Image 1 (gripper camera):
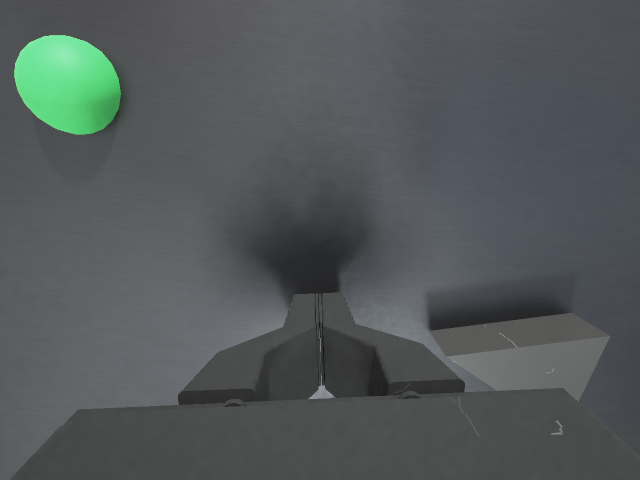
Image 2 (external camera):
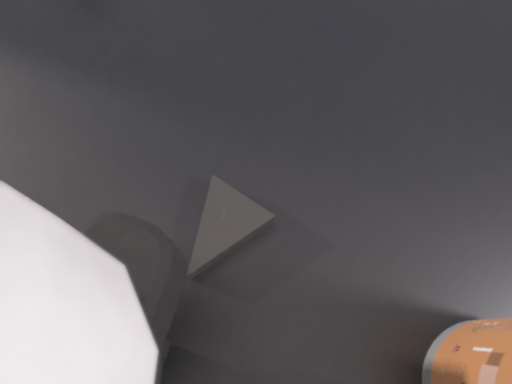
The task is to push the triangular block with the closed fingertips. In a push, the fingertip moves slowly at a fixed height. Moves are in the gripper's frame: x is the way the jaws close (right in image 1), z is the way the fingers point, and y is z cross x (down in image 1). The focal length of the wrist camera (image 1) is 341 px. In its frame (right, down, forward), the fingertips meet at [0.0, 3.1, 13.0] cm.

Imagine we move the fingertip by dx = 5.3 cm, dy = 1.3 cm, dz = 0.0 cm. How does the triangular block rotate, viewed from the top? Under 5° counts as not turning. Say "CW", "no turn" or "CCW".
no turn

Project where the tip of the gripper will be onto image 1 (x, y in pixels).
[457, 346]

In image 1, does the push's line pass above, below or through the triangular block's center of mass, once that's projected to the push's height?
Through it

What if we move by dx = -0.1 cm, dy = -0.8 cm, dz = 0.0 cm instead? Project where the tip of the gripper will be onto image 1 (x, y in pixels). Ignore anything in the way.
[314, 301]

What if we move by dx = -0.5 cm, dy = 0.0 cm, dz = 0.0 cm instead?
[306, 322]

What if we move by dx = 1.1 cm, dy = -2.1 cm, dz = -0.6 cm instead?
[349, 274]
